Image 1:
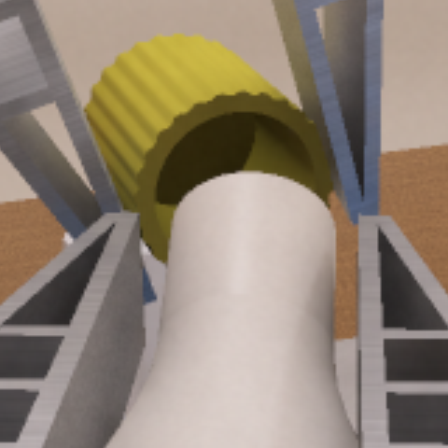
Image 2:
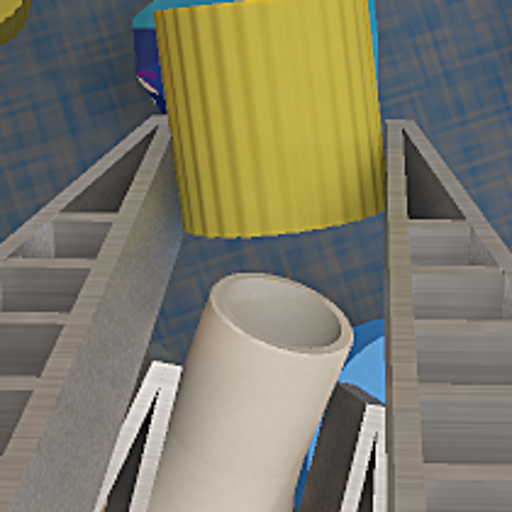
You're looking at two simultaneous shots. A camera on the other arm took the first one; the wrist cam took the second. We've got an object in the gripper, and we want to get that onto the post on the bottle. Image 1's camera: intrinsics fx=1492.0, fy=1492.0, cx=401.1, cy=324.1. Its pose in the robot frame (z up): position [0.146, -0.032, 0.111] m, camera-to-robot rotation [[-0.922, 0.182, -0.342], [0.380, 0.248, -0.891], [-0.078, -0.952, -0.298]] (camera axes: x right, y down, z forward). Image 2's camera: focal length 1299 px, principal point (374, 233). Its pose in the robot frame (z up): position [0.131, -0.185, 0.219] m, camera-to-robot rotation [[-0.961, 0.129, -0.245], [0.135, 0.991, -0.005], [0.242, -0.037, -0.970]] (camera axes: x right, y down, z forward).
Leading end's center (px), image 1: (236, 192)
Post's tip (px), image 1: (254, 231)
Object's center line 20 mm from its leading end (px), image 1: (183, 134)
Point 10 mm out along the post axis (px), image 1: (258, 167)
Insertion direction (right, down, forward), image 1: [0.02, 0.73, -0.68]
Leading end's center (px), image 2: (286, 215)
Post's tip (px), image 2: (283, 311)
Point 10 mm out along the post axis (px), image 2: (313, 236)
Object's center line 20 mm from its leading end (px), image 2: (264, 34)
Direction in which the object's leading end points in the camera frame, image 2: [0.11, 0.98, 0.18]
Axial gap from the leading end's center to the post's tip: 10.0 mm
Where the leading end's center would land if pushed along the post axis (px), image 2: (258, 290)
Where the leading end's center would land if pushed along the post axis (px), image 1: (231, 256)
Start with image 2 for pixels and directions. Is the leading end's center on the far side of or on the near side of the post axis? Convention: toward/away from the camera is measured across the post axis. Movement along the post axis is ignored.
Far side
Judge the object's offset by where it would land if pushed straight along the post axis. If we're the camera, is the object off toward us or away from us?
away from us
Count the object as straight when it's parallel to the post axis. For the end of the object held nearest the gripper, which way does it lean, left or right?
left
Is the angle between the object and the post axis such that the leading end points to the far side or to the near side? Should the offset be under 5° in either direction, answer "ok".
Near side
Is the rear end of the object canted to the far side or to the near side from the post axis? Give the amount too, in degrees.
Far side, 13°
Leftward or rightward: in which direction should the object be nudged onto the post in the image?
Rightward
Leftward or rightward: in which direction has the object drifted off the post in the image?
Leftward
